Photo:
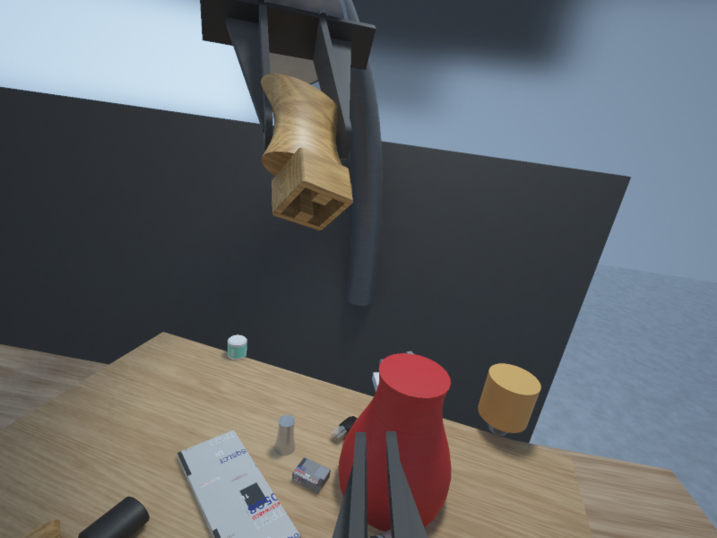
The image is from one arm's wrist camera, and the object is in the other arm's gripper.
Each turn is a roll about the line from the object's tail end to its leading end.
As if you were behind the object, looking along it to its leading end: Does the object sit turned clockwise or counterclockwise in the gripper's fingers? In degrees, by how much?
counterclockwise, 23.7°
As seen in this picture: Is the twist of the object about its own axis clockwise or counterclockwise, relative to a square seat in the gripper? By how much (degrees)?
clockwise, 23.7°
